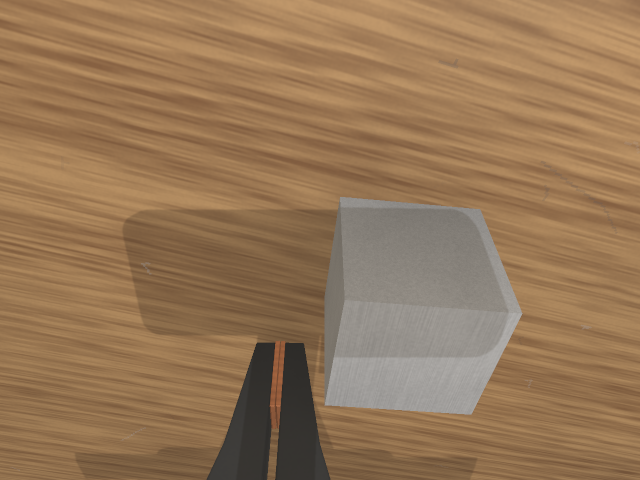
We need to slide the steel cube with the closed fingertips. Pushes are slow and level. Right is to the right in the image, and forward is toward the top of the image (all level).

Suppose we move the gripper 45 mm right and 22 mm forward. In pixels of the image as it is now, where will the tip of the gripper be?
[448, 297]

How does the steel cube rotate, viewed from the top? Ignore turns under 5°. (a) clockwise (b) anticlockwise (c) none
b

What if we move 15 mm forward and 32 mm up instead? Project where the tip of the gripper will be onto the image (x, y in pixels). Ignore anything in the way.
[266, 422]
